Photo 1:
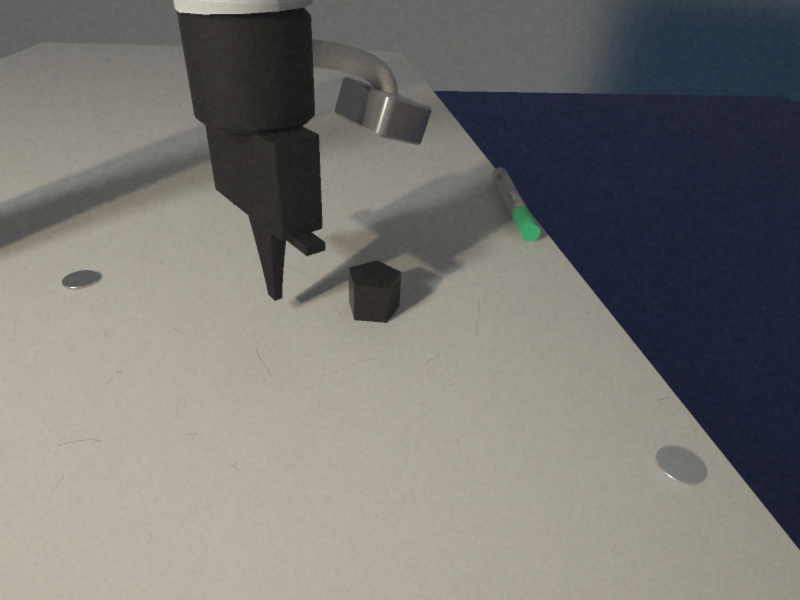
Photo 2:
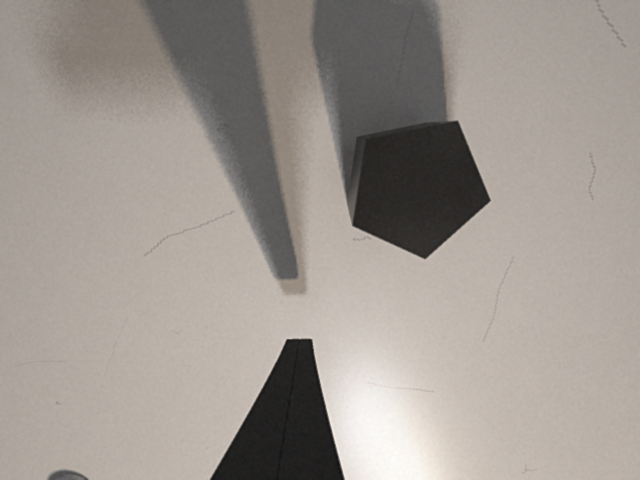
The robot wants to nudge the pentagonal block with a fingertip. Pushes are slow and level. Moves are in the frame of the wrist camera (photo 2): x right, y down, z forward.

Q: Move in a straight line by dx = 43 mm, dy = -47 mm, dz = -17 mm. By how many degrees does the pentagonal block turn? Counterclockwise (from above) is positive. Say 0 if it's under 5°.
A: 38

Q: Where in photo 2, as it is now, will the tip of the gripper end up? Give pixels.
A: (435, 209)
